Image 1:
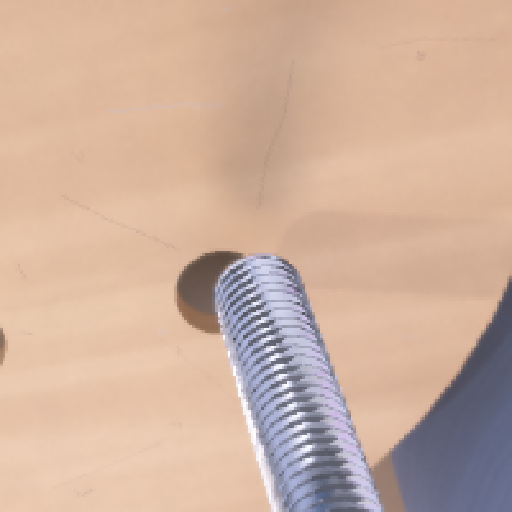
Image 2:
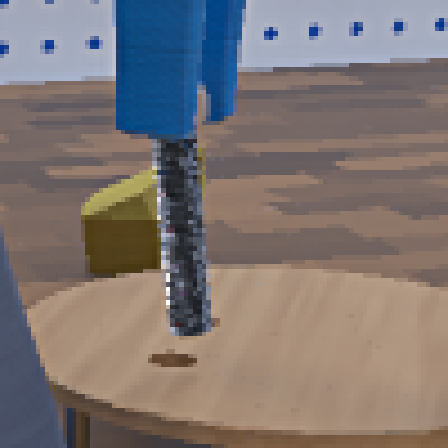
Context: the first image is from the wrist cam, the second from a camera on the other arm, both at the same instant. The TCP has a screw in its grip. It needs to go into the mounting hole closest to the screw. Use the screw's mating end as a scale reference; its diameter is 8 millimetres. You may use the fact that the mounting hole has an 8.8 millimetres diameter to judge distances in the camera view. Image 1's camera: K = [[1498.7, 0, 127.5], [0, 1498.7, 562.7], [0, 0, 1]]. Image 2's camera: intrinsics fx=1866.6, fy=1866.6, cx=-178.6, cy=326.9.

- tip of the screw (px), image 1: [257, 289]
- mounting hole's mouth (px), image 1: [221, 293]
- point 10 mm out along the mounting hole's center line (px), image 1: [227, 348]
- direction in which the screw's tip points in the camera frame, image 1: [-0.11, -0.68, 0.72]
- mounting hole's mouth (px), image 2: [172, 360]
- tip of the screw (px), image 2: [190, 330]
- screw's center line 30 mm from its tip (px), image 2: [176, 170]
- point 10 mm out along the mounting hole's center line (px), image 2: [175, 307]
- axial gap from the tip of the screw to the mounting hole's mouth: 7.1 mm
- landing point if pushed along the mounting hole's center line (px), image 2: [189, 367]
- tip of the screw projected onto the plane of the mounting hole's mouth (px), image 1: [251, 252]

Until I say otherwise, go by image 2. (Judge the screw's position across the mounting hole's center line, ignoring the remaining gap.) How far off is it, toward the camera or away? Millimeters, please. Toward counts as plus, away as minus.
+4.0 mm

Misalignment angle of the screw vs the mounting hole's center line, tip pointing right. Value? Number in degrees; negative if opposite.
+7

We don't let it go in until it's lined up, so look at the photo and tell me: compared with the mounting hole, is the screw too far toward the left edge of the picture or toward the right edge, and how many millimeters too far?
Toward the right edge, 3.0 mm

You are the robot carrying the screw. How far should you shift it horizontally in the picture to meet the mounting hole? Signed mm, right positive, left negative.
-3.0 mm

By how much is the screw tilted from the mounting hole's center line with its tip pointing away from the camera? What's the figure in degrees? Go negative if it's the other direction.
+4
